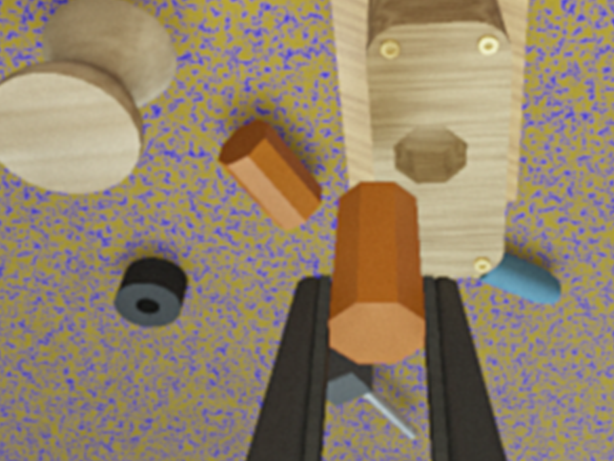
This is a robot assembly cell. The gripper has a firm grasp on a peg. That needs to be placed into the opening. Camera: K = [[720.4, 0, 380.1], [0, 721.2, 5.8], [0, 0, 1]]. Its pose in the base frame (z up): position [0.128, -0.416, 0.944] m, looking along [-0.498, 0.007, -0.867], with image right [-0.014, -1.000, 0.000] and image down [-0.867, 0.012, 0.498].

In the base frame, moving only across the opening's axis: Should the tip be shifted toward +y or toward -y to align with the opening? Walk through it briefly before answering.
Move to the right ≈ 12.5 mm, along [0.03, -1.00, 0.00]
Move away from the viewer ≈ 0.4 mm, along [-1.00, -0.03, 0.00]
y: 12.5 × -1.0 + 0.4 × -0.03 = -12.5 mm
So: -y
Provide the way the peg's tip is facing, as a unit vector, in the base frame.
[0.00, 0.00, -1.00]
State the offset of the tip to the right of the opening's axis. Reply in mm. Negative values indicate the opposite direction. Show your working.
Tip at (377,209), opening at (430,156)
Gap along the axis ≈ 17.0 mm
Pushed straight in, it lands at (377,156)
Its miss has a component of 52.6 px to the left
Scale that way ≈ 4.2 px/mm
Offset = 52.6 / 4.2 = 12.5 mm
So: -12.5
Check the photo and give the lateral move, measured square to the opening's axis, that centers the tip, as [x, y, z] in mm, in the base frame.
[0.1, -12.5, 0.0]
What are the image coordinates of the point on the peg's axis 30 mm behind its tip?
(377,332)
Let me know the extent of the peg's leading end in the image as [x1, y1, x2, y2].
[338, 180, 417, 237]
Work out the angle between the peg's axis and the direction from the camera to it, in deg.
46°
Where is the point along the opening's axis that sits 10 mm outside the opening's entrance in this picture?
(433,186)
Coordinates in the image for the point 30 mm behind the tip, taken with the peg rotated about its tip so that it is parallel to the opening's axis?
(377,332)
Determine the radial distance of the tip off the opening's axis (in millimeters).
12.5 mm
